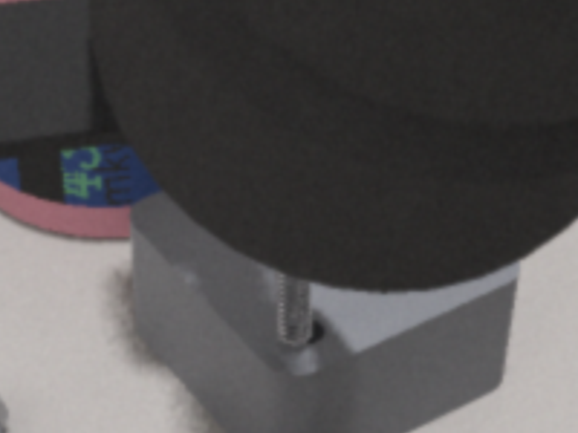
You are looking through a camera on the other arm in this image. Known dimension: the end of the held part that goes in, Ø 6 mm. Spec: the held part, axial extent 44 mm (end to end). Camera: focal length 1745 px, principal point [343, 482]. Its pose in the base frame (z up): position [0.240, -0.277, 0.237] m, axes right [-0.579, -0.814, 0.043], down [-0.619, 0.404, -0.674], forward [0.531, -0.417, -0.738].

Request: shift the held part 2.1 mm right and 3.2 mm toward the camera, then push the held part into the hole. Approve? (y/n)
No. That move goes the wrong way. Swing the held part's top 2.2° right, pivoting on its bottom. Shift the held part 2.1 mm right and 3.2 mm away from the camera. Then push it straight in.
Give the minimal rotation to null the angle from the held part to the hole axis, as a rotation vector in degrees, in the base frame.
[2, -1, 0]
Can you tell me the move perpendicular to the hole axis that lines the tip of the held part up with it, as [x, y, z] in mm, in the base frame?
[1.4, -3.6, 0.0]
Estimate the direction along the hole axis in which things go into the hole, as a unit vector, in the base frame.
[0.00, 0.00, -1.00]
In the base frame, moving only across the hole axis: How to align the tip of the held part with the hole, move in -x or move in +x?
+x
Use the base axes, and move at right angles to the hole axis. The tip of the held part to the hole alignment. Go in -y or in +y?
-y
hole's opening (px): [306, 331]
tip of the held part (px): [294, 335]
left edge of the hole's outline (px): [288, 330]
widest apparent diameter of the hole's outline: 37 px
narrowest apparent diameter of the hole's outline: 25 px
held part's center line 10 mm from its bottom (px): [293, 291]
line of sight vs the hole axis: 47.3°
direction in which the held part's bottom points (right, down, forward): [-0.01, 0.68, 0.74]
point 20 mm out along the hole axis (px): [310, 243]
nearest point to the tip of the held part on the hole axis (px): [307, 322]
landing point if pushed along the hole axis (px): [294, 343]
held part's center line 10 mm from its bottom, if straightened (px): [295, 291]
